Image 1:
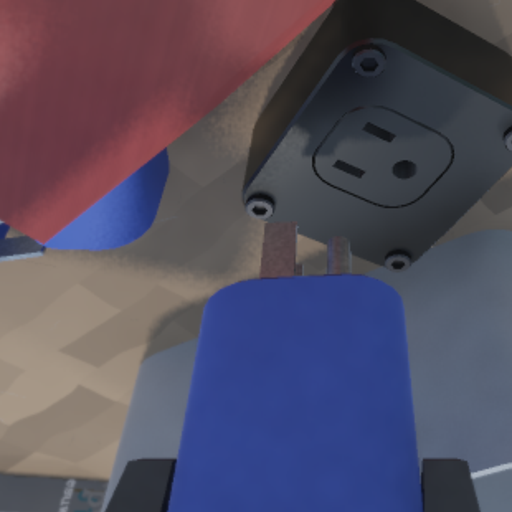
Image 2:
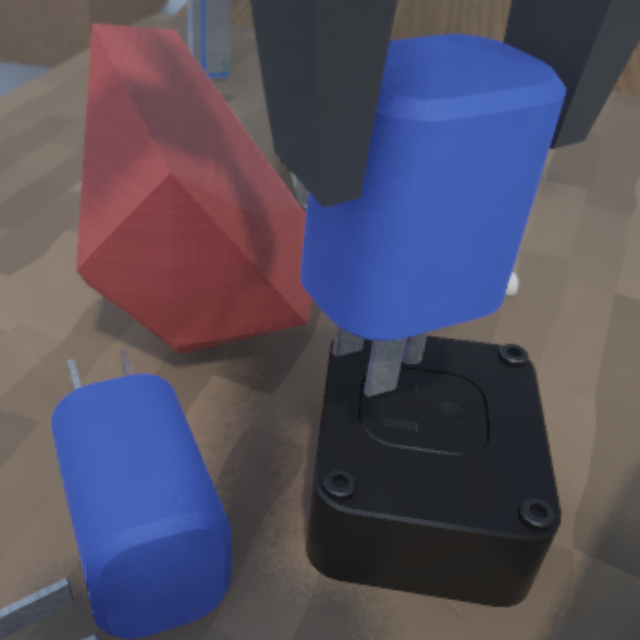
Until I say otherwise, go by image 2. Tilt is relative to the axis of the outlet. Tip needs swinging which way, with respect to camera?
Away from the camera.

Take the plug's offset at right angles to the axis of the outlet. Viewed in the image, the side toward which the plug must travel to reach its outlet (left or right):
Right

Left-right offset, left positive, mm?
9.7 mm

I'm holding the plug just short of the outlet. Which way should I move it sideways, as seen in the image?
Right.

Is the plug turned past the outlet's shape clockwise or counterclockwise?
counterclockwise

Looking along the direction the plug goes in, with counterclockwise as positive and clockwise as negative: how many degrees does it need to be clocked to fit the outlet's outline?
-33°

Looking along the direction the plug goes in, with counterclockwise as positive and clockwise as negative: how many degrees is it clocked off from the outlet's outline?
33°

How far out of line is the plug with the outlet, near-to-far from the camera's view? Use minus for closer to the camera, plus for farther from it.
-12.8 mm
